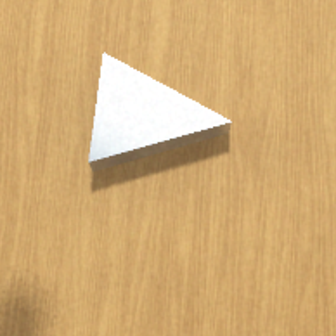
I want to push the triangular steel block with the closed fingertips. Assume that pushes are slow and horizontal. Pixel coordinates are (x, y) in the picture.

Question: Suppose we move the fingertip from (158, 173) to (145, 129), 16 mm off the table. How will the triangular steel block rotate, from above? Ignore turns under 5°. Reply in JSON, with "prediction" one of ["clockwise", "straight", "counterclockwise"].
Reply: {"prediction": "straight"}
